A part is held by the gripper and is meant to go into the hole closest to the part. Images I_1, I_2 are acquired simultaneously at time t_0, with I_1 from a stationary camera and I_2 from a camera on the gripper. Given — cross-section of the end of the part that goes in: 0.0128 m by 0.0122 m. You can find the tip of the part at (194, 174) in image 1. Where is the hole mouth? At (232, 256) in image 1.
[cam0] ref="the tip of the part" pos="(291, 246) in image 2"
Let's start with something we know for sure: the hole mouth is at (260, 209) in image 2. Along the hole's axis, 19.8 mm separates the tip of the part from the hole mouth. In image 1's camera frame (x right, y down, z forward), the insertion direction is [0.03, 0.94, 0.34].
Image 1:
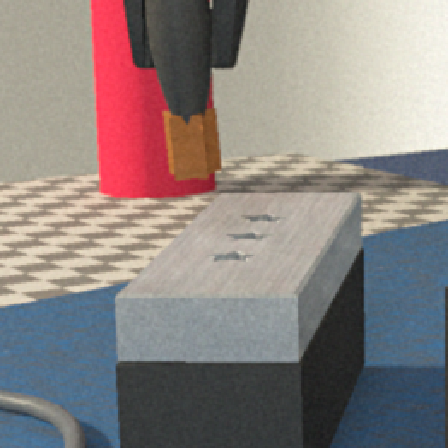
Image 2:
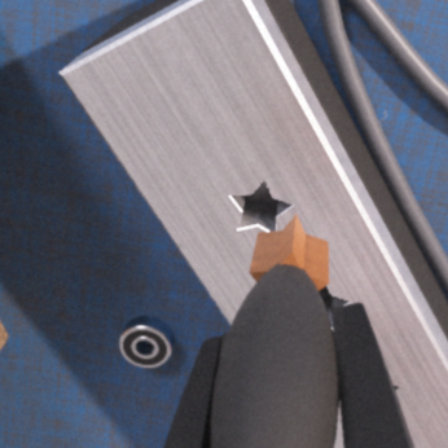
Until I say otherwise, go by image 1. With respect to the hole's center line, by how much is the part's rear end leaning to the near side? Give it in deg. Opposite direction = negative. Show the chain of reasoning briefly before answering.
If it were straight, the part would be seen about 82° from end-on
It's seen about 77° from end-on
Its rear end leans 82 - 77 = 5° to the near side, so its tip points to the far side
Answer: 5

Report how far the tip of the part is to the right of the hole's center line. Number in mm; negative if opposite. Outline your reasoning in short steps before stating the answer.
Tip at (194, 174), hole at (232, 256)
Gap along the axis ≈ 19.8 mm
Pushed straight in, it lands at (197, 256)
Its miss has a component of 34.7 px left
Scale that way ≈ 4.1 px/mm
Offset = 34.7 / 4.1 = 8.5 mm
Answer: -8.5

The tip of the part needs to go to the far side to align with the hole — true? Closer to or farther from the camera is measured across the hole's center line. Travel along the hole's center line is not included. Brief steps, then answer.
Image 1: tip at (194, 174), hole at (232, 256)
Image 2: tip at (291, 246), hole at (260, 209)
Let g be the gap along the axis, d the offset away from image 1's camera, and s the offset to the right in image 1
s ≈ -8.5 mm
In image 1 it looks 19.8 mm out along the axis: 0.98 g + 0.18 d = 19.8
In image 2 it looks 6.8 mm across the axis (right is positive): 0.73 d - 0.68 s = 6.8
Solving: g = 19.9 mm, d = 1.4 mm
Answer: No

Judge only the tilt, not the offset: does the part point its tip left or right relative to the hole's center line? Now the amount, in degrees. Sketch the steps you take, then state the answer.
Tip at (194, 174)
30 mm back along its center line: (182, 47)
If it were straight, that would be at (190, 45)
The difference has a component of 7.8 px left
At about 4.25 px/mm, that's 7.8 / 4.25 = 1.8 mm
Its rear end leans asin(1.8 / 30) = 3° that way, so its tip points right
Answer: Right, 3°
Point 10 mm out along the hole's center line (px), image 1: (231, 215)
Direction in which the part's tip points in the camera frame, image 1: [0.09, 0.90, 0.43]
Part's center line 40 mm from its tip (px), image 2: (276, 397)
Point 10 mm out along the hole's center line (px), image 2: (255, 234)
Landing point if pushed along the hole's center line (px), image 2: (295, 193)

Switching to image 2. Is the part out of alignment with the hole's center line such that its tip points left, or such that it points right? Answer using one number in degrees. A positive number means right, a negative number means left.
1
